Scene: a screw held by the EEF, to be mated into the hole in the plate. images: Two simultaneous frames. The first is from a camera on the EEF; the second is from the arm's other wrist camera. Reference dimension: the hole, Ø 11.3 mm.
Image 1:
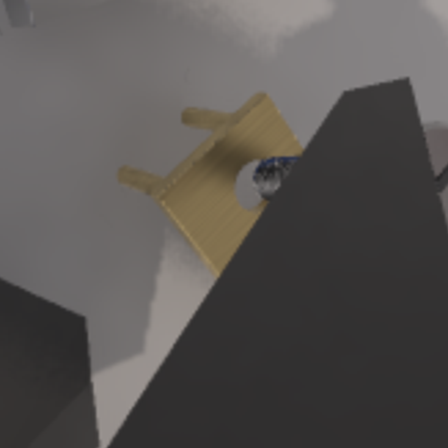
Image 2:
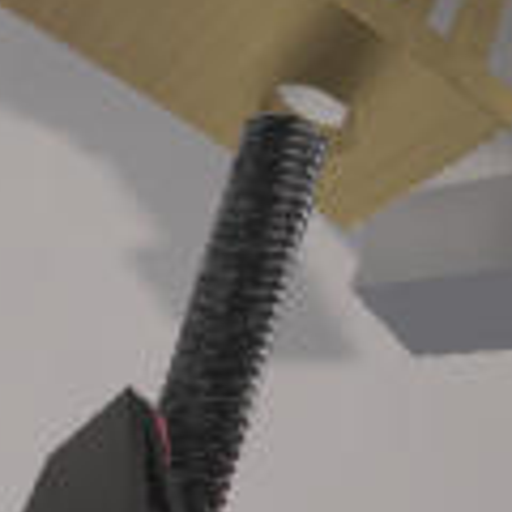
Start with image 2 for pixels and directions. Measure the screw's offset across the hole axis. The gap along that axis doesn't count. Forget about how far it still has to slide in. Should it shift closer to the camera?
Yes
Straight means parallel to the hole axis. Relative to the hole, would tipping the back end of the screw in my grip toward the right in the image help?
No
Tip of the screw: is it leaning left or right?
Left.
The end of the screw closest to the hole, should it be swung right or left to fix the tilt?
It should be swung right.
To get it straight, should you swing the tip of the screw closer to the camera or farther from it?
farther
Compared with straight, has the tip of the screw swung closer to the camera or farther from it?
closer
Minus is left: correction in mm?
1.7 mm
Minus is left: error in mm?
-1.7 mm
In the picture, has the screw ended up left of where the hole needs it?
Yes
